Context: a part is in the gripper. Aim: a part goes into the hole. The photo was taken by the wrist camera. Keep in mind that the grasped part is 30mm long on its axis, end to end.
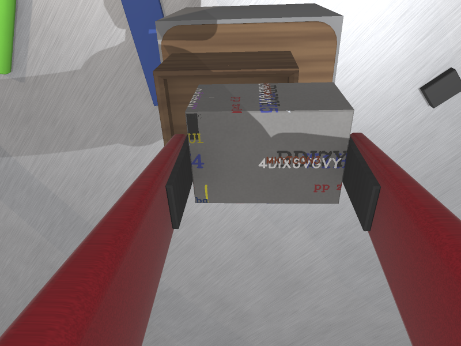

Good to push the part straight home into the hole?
No. Shift the part 16.4 mm left and 10.4 mm farther from the camera. Then slide it straight in.
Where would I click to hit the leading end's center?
(264, 125)
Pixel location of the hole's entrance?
(227, 122)
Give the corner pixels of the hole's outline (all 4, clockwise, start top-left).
(162, 80), (289, 78), (284, 160), (173, 160)
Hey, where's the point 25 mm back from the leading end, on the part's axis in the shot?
(266, 154)
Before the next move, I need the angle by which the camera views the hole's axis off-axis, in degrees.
23°
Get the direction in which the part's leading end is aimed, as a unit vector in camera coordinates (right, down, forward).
[0.06, -0.52, 0.85]
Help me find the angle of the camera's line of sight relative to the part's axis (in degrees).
23°
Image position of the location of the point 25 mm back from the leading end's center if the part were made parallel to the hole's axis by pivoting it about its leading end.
(266, 154)
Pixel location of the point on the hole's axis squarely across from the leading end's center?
(222, 146)
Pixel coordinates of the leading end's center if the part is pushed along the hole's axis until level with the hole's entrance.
(262, 103)
